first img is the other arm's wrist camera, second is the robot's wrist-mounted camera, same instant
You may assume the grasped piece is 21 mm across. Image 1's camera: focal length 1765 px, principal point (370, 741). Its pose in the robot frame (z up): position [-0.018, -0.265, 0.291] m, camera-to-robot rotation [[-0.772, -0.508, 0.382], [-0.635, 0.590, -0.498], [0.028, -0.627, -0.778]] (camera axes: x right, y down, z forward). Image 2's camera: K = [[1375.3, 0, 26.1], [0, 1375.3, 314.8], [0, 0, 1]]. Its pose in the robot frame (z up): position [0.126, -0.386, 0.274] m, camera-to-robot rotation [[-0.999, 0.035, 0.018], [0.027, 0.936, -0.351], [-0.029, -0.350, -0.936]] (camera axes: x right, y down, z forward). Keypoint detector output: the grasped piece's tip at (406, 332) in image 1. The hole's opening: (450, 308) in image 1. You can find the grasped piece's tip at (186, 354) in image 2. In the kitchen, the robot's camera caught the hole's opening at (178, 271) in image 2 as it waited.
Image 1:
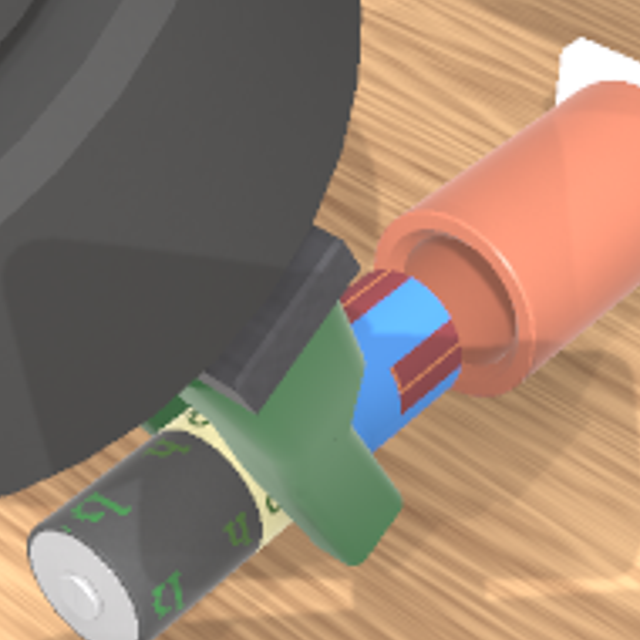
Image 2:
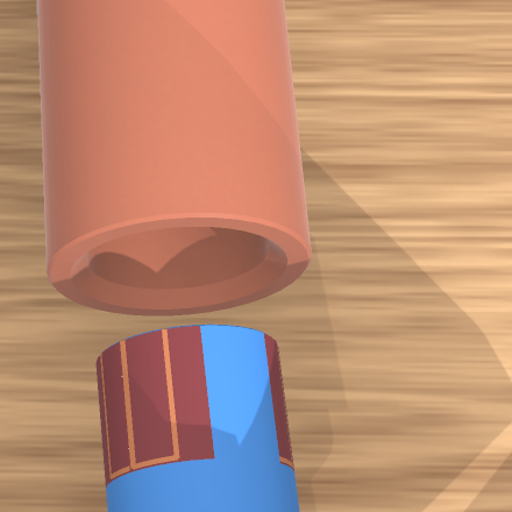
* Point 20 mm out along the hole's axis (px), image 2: (189, 432)
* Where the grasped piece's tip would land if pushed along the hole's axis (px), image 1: (451, 297)

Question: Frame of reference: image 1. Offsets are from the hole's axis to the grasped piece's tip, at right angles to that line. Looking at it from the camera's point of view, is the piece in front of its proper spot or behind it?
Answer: front

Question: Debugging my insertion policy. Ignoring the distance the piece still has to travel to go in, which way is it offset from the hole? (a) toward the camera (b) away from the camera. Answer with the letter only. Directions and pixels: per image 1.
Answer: a

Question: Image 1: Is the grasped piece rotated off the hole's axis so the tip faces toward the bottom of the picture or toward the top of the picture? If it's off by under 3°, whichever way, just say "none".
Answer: none
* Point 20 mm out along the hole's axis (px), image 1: (368, 370)
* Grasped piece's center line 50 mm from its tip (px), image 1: (185, 510)

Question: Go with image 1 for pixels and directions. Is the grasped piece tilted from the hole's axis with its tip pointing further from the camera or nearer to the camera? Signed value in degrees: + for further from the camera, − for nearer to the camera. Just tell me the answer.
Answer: 1
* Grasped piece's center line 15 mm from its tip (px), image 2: (199, 480)
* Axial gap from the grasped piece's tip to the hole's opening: 11.2 mm
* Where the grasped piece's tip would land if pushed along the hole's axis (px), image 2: (179, 264)

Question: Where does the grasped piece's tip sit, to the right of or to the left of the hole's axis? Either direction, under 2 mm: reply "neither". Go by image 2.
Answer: neither

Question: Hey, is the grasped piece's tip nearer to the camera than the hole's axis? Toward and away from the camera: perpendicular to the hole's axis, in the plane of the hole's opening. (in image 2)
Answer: Yes
